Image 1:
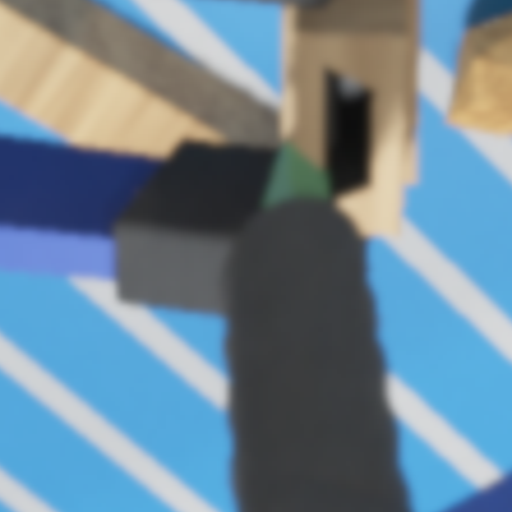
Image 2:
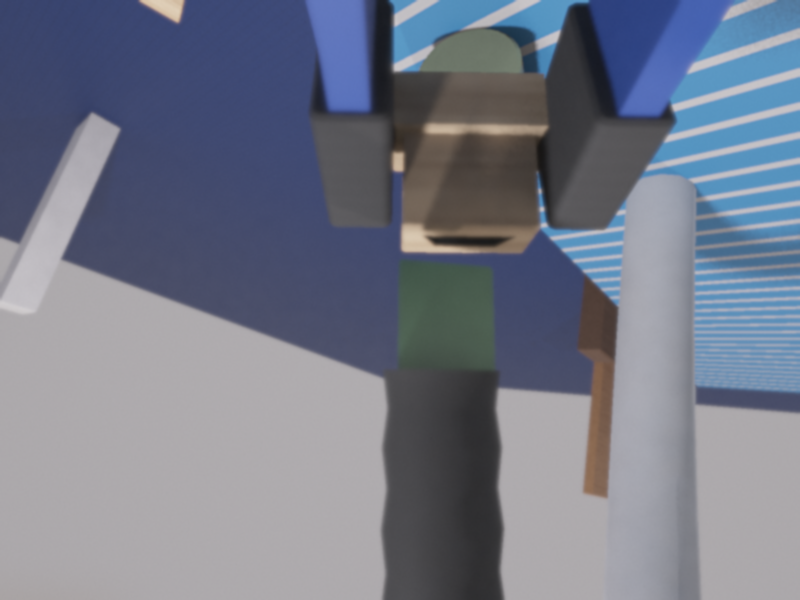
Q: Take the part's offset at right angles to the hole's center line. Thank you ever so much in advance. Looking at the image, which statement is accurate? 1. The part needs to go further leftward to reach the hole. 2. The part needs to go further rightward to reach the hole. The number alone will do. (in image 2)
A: 2
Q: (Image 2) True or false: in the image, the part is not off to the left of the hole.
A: False
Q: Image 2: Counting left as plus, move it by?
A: -3.6 mm
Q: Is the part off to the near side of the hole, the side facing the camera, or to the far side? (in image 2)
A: near
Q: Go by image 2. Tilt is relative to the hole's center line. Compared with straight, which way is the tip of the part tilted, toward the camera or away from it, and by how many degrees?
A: Toward the camera, 5°
